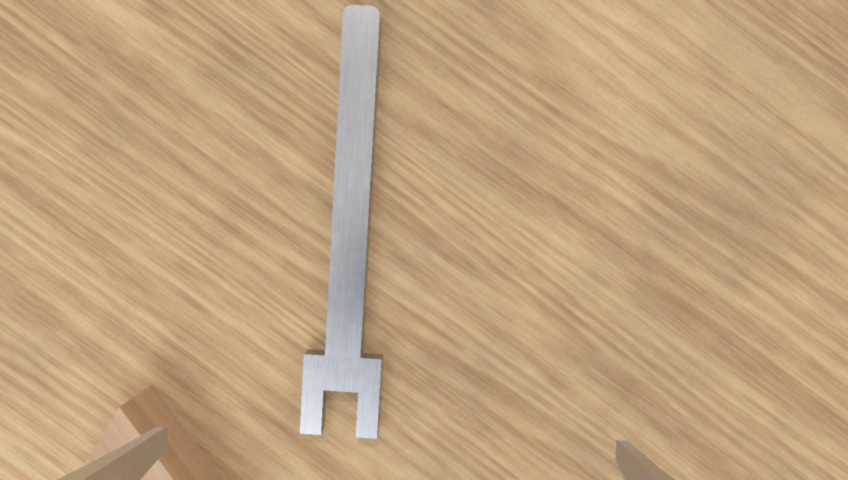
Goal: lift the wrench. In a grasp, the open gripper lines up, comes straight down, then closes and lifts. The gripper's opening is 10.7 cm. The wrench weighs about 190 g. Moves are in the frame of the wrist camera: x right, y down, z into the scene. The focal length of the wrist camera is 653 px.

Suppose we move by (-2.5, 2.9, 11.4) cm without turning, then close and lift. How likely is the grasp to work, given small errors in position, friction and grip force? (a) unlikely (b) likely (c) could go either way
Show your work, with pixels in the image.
Open fingertips: (215, 423) and (473, 430)
Their height above the table: 0.6 cm
Way in: clear.
The fingers overlap it by 0.3 cm from their tips.
Width at the pads: 3.1 cm
Once gripped, the pads press on it head-on.
Weight: about 190 g
Center of mass: (350, 245), 7.6 cm horizontally from the middle of where it's gripped
The pads can hold that.
Answer: b

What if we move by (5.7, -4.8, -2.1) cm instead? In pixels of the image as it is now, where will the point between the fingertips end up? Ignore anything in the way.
(661, 241)

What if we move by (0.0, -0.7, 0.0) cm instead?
(390, 413)

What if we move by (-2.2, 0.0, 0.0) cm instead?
(299, 443)

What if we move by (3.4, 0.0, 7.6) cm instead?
(497, 376)

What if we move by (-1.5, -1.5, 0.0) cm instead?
(325, 380)

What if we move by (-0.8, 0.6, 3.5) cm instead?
(369, 428)

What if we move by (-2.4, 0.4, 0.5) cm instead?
(293, 451)

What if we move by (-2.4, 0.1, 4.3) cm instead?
(319, 403)
